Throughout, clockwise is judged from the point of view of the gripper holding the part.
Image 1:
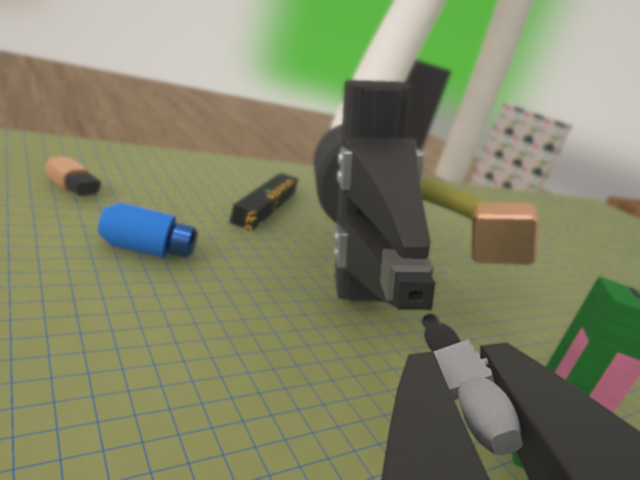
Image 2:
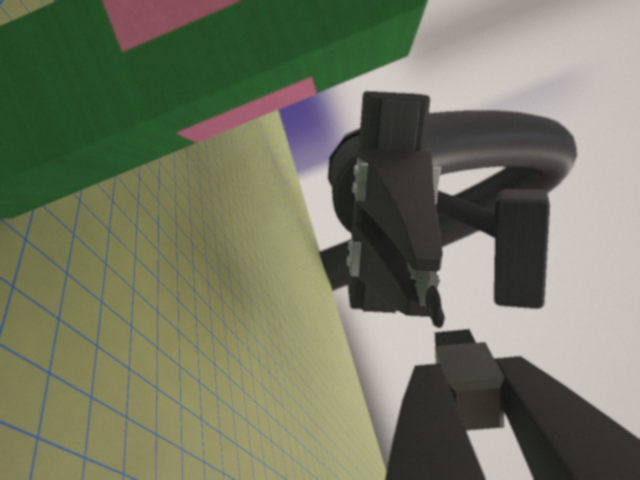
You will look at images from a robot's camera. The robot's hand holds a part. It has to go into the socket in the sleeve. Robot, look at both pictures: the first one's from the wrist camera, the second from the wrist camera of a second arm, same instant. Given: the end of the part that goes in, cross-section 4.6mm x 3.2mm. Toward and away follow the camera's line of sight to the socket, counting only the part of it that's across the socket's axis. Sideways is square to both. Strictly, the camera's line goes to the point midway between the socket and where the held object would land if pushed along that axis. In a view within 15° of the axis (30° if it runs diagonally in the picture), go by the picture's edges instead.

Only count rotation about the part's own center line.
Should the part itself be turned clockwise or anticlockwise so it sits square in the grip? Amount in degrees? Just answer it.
Clockwise, 11.3 degrees
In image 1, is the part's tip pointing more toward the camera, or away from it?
Away
